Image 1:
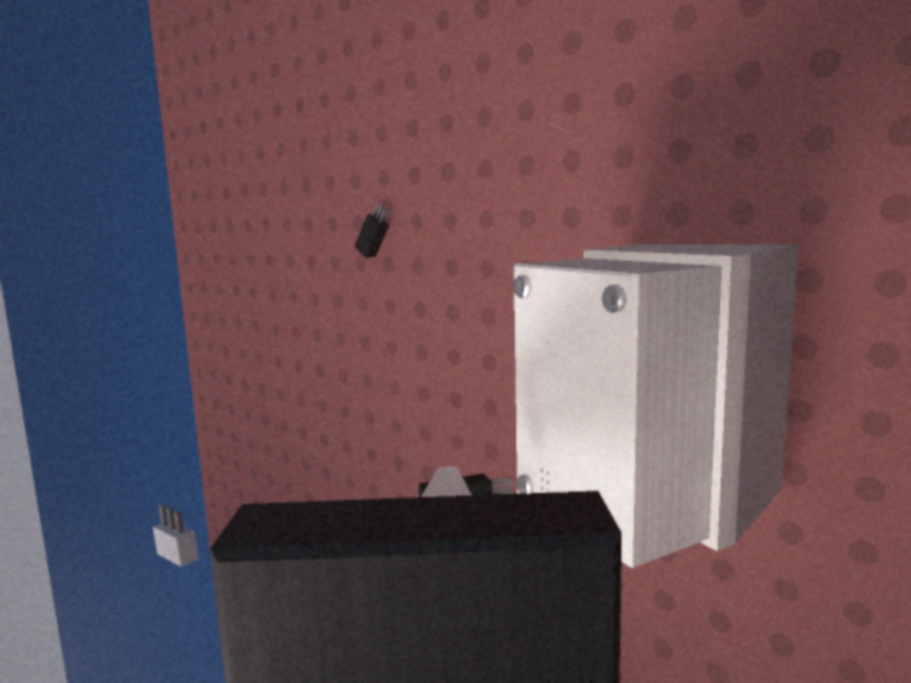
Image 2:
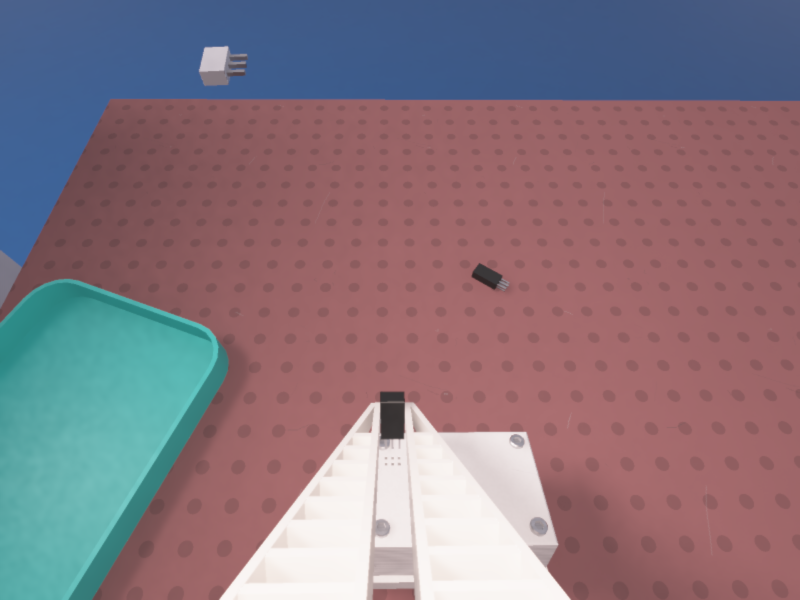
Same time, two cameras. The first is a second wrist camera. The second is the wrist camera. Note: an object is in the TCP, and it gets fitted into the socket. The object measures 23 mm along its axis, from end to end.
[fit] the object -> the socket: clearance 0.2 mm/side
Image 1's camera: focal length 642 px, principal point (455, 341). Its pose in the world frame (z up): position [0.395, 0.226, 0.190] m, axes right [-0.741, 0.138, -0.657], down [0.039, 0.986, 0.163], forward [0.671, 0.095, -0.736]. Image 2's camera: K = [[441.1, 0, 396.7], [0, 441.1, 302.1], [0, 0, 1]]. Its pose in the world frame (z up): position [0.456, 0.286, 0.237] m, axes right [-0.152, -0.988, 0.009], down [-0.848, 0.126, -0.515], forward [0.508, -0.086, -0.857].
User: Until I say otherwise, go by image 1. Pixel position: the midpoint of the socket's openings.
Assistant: (544, 480)
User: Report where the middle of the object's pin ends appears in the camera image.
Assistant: (511, 489)
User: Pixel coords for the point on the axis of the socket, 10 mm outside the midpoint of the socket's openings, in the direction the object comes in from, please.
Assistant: (512, 489)
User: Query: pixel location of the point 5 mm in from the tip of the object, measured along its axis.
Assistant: (492, 492)
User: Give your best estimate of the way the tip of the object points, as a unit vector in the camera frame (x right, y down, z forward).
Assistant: [0.96, -0.09, 0.28]
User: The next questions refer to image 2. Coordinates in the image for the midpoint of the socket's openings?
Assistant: (392, 460)
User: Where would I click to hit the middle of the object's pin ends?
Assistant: (392, 445)
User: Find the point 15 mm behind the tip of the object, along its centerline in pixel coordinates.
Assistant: (392, 414)
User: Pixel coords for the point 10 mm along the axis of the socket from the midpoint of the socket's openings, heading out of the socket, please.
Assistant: (392, 446)
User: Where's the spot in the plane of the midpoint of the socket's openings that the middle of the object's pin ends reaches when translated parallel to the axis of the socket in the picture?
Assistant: (392, 460)
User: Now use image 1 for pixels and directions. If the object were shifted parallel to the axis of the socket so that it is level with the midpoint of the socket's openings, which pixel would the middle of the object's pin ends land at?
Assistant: (544, 480)
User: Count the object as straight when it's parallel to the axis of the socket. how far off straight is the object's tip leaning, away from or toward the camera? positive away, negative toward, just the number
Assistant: -11°
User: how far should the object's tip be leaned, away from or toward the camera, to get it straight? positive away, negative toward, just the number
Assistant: +11°
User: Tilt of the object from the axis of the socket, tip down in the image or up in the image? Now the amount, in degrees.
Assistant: 5° down
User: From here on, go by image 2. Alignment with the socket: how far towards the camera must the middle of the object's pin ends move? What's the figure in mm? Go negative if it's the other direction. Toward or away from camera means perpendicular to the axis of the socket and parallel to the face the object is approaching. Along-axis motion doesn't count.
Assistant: -0.1
